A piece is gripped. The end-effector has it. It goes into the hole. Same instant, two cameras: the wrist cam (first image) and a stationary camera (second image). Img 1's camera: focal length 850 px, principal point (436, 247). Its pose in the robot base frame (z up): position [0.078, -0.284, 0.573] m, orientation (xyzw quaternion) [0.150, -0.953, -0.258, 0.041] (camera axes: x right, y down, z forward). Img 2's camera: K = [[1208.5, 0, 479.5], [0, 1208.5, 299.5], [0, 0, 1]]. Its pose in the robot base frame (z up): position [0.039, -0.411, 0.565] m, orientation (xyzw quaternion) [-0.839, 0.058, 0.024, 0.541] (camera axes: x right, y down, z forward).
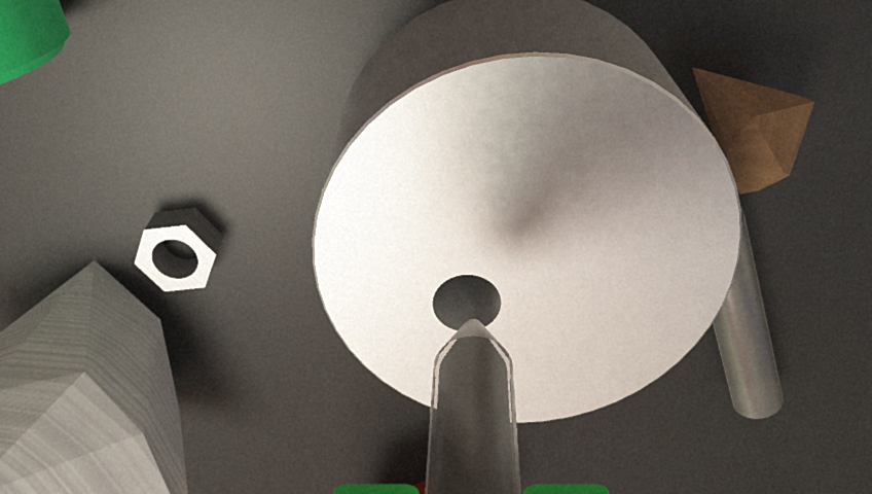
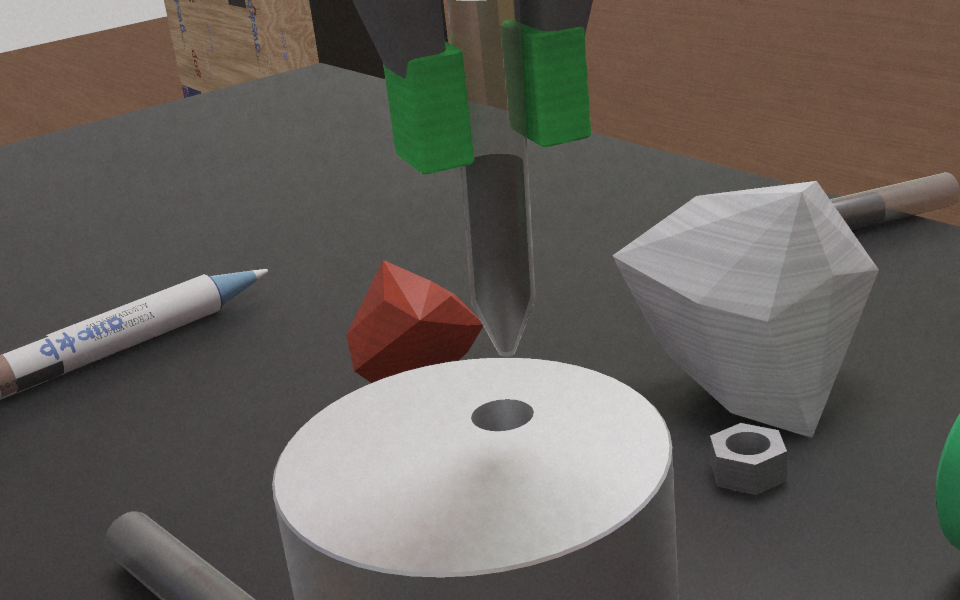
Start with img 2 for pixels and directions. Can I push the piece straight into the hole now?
Not yet. Swing the piece's tail end 2° to the left, pivoting on its tip. Shift the piece 2 mm to the left and 7 mm away from the viewer. Then push it straight in.
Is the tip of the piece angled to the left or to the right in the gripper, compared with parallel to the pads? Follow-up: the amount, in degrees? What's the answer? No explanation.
2° left
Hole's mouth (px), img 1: (466, 303)
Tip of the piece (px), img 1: (473, 326)
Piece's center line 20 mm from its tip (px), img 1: (473, 410)
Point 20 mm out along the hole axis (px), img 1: (470, 373)
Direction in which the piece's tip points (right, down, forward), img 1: [0.04, -0.50, 0.86]
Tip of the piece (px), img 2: (506, 352)
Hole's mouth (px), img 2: (502, 414)
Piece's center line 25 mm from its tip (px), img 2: (498, 228)
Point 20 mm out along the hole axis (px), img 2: (492, 324)
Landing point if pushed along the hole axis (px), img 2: (515, 431)
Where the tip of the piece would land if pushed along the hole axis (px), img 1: (469, 270)
